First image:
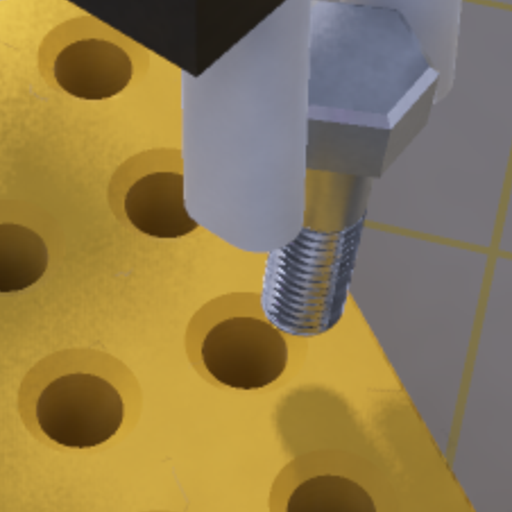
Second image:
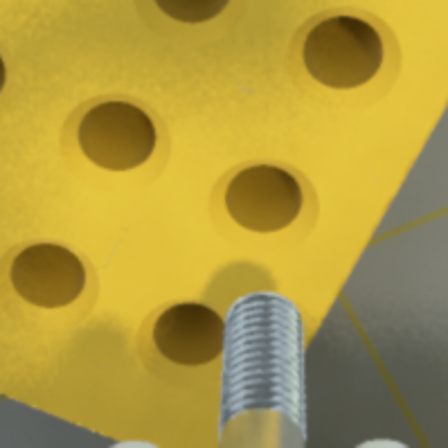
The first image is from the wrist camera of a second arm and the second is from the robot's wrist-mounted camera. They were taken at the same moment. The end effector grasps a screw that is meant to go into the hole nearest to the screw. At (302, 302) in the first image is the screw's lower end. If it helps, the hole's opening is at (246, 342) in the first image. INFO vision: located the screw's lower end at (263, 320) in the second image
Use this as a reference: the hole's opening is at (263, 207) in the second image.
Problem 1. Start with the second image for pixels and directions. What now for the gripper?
Tilt the screw's back end 2.2° towards the camera, pivoting on its tip. Shift the screw 5.7 mm towards the camera. Then slide it straight in.
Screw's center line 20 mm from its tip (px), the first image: (327, 179)
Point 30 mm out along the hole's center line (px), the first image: (267, 157)
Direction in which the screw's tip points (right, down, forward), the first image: [-0.04, 0.58, 0.82]
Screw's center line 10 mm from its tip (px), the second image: (262, 387)
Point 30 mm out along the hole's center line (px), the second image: (260, 384)
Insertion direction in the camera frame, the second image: [0.03, -0.32, 0.95]
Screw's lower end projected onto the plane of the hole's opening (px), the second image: (264, 252)
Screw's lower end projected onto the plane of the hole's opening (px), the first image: (291, 374)
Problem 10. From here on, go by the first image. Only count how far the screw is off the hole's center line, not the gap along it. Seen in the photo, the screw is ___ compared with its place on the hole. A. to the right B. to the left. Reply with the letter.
A
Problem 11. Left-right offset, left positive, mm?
-4.8 mm
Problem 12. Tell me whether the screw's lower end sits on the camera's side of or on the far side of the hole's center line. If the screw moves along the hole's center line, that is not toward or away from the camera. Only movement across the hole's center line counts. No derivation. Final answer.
Camera's side
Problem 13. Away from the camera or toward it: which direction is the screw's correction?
Away from the camera.
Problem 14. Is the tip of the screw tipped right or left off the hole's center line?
Left
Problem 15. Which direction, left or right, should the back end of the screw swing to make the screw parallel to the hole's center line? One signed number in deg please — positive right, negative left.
-1.8
